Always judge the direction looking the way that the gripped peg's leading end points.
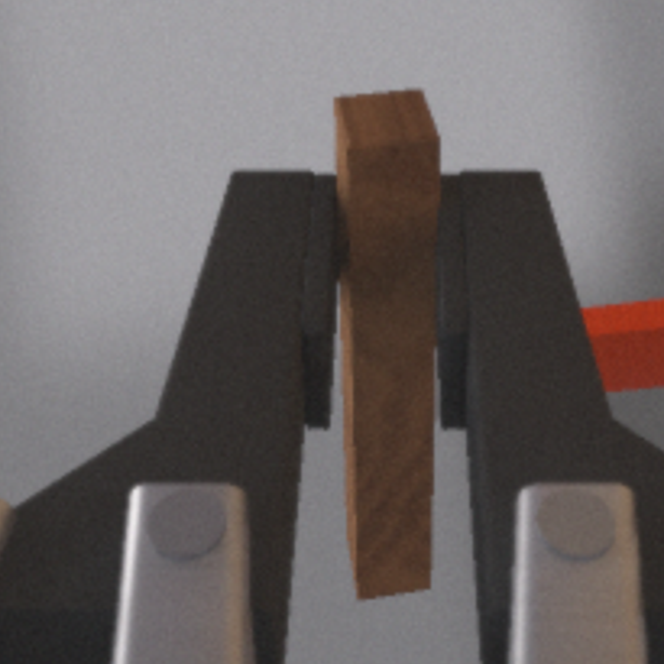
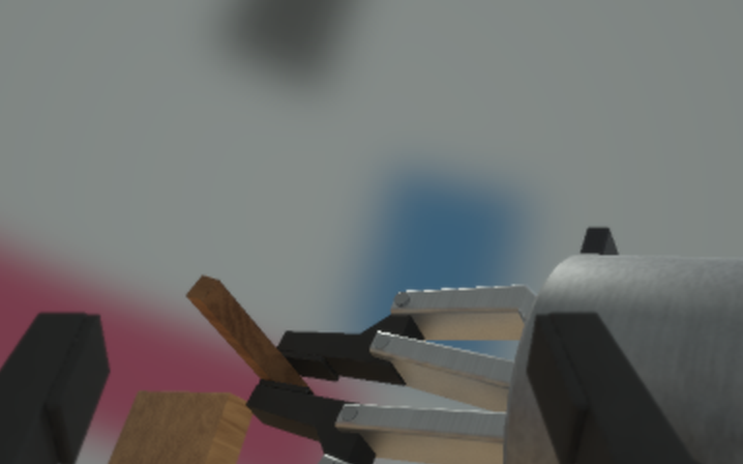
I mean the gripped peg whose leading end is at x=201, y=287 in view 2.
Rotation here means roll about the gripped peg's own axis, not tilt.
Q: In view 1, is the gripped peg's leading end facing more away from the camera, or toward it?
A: Away
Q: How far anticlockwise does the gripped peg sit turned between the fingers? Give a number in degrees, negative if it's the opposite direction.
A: 10
